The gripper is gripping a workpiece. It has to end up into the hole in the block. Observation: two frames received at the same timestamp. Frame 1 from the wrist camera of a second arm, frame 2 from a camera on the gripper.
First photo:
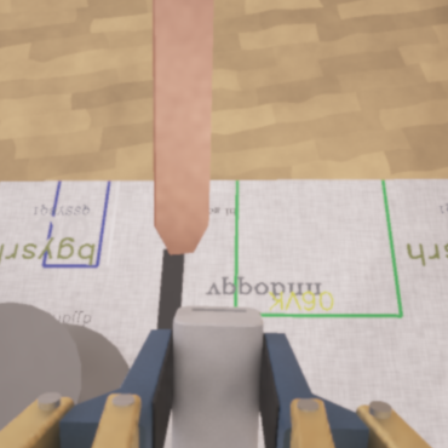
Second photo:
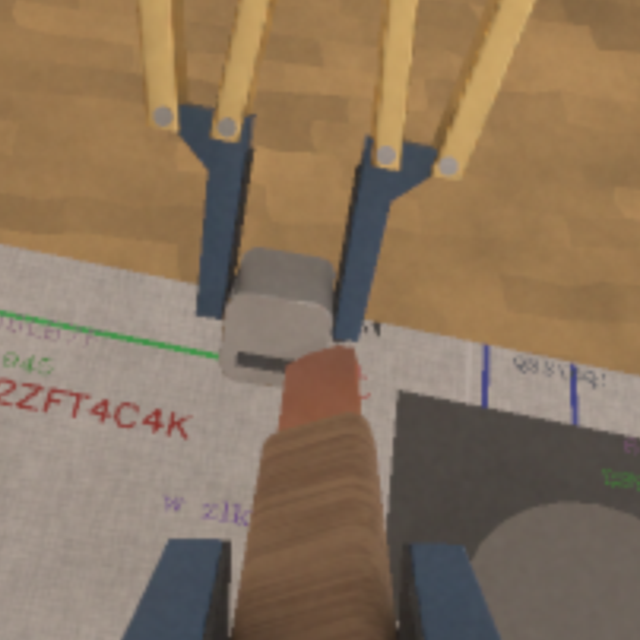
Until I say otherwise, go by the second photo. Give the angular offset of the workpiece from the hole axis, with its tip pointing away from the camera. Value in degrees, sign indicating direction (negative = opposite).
6
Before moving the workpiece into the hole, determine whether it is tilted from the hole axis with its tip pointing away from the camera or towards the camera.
Away
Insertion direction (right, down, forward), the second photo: [-0.01, -0.35, 0.94]
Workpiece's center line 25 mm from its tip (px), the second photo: [321, 380]
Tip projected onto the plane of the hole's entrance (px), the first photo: [180, 318]
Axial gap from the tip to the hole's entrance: 18.9 mm
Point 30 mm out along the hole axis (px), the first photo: [222, 214]
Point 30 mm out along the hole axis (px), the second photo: [262, 410]
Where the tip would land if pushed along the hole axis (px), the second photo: [323, 326]
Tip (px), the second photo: [321, 352]
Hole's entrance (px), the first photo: [219, 310]
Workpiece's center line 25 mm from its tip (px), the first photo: [182, 163]
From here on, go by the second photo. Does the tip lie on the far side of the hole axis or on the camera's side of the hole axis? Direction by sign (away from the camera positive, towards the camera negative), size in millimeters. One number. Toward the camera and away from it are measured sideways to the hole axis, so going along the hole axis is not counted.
-11.5
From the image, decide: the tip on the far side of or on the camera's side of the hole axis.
Camera's side
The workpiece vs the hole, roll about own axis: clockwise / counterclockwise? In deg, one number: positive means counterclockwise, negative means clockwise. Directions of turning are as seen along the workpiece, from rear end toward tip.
26
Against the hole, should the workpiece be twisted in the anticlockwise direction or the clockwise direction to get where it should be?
clockwise
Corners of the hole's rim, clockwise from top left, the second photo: [237, 351], [307, 362], [304, 376], [235, 365]
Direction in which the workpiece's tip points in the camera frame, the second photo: [-0.03, -0.26, 0.97]
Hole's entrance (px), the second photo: [271, 364]
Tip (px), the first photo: [181, 253]
